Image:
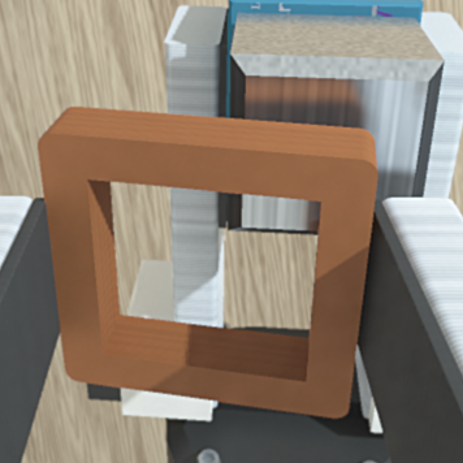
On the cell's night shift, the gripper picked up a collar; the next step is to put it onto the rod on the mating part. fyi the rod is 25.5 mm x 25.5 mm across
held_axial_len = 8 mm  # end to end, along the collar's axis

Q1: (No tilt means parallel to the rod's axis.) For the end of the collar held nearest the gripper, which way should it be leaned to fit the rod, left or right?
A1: right
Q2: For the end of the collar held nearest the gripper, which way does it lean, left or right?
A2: left
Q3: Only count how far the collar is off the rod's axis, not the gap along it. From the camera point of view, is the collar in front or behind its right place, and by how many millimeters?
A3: Behind, 12.1 mm
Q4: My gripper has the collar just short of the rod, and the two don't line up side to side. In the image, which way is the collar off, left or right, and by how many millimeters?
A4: Left, 14.8 mm
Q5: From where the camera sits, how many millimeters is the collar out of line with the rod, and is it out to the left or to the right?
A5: 14.8 mm, to the left
